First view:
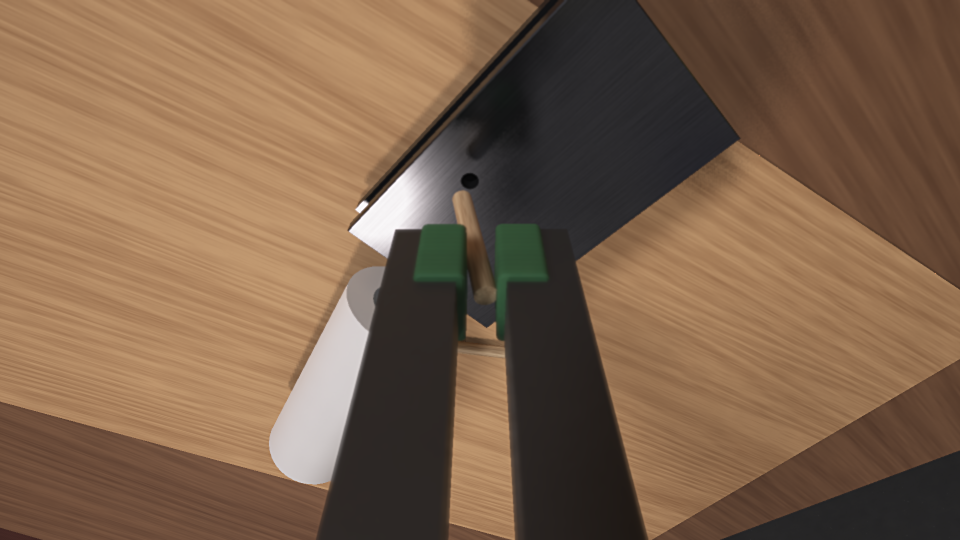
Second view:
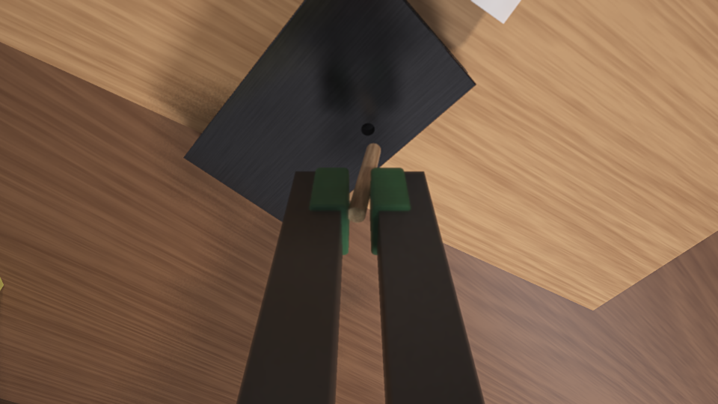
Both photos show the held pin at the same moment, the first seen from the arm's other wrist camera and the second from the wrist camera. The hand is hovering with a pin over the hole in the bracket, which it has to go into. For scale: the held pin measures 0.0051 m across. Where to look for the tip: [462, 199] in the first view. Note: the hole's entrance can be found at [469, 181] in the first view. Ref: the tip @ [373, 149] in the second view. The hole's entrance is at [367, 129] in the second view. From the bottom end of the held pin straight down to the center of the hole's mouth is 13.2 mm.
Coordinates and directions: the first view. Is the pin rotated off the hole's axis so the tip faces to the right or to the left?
left
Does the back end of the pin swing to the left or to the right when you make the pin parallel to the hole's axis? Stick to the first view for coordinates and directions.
left
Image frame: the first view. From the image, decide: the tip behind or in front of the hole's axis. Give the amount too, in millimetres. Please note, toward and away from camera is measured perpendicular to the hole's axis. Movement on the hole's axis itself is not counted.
in front, 1 mm
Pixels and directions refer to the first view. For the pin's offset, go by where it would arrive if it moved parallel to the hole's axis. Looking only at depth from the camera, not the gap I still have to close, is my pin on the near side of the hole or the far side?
It's on the near side.
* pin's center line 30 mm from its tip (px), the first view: [479, 269]
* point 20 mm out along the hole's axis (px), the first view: [468, 217]
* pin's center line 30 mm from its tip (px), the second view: [360, 197]
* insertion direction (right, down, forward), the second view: [0.00, -0.61, 0.79]
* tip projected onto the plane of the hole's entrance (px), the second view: [372, 133]
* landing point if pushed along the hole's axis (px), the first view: [463, 176]
